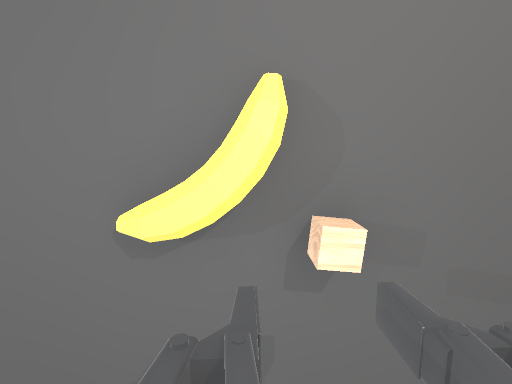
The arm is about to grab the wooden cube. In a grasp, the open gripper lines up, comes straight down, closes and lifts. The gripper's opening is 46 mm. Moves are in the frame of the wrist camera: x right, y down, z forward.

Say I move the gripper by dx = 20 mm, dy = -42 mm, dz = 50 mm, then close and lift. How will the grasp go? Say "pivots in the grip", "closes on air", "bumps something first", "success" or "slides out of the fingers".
closes on air

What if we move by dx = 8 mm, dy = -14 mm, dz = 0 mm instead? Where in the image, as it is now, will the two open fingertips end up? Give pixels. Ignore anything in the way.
(277, 269) and (396, 266)

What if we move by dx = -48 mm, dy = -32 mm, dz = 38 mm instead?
(163, 214) and (252, 212)

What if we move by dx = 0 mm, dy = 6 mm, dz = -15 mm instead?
(257, 342) and (395, 337)
